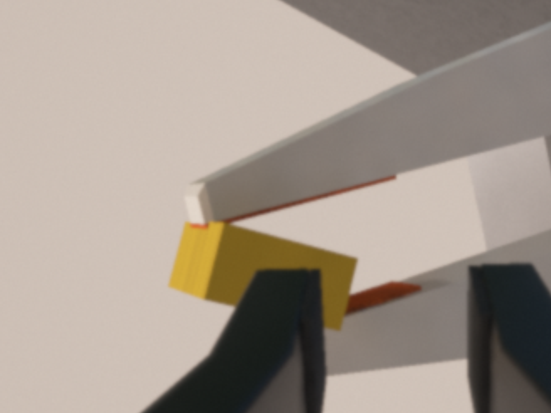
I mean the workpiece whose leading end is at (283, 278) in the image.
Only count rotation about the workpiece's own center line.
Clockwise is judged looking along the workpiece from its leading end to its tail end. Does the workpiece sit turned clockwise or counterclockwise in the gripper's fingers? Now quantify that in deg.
clockwise, 29 deg
